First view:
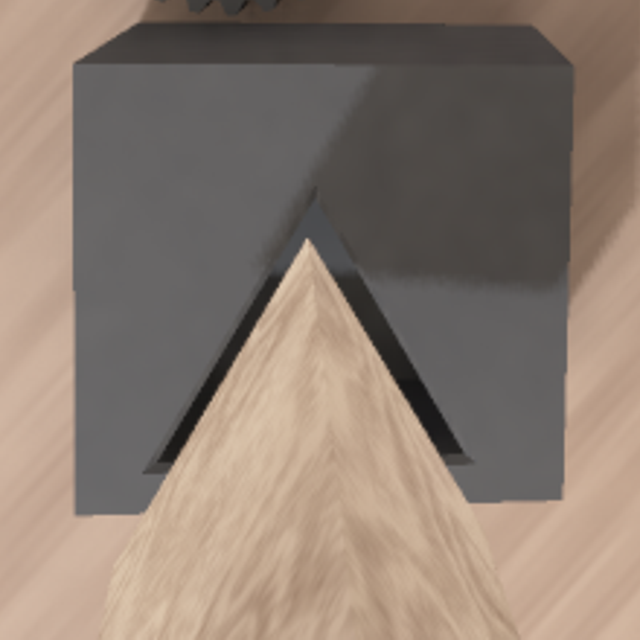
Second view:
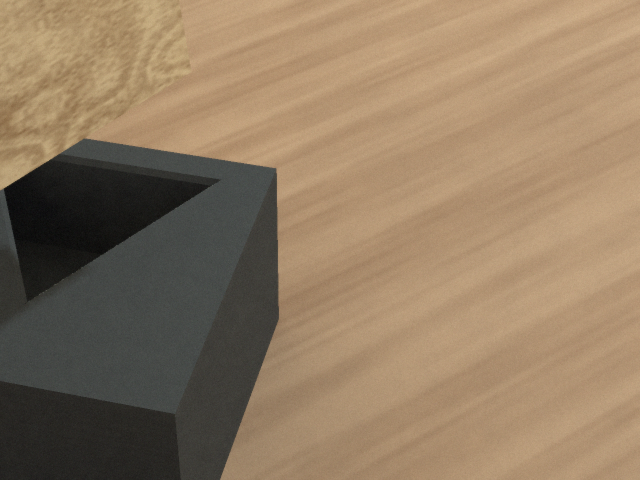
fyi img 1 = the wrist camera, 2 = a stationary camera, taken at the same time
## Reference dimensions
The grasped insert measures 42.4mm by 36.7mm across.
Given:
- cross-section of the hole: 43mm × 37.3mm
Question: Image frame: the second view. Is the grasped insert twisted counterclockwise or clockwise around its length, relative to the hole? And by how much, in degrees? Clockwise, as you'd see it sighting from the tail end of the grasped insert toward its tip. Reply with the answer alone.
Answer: 0°

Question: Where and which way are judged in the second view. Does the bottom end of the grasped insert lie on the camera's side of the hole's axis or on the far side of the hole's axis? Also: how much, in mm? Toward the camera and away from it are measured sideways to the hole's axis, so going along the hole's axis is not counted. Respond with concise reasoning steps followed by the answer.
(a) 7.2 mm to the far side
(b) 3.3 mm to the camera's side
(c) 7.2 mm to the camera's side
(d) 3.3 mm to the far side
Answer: The second view: tip at [50, 105], hole at [78, 205]
The first view: tip at [305, 445], hole at [313, 375]
Let g be the gap along the axis, d the offset away from the second view's camera, and s the offset to the right in the second view
s ≈ -2.3 mm
In the second view it looks 17.3 mm out along the axis: 0.77 g + 0.64 d = 17.3
In the first view it looks 0.2 mm across the axis (right is positive): 0.53 d - 0.85 s = 0.2
Solving: g = 25.2 mm, d = -3.3 mm
Answer: b

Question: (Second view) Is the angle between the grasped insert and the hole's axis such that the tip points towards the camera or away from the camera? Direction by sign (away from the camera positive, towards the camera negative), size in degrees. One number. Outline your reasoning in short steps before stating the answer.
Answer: If it were straight, the grasped insert would be seen about 54° from end-on
It's seen about 57° from end-on
Its tail end leans 57 - 54 = 3° away from the camera, so its tip points towards the camera
Answer: -3
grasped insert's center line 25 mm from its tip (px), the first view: [316, 592]
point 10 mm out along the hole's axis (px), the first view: [308, 412]
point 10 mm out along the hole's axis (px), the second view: [72, 162]
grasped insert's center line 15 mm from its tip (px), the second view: [31, 28]
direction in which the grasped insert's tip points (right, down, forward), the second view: [0.09, 0.76, 0.64]
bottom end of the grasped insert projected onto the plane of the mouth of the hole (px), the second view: [67, 219]
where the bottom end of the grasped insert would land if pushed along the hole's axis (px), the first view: [317, 347]
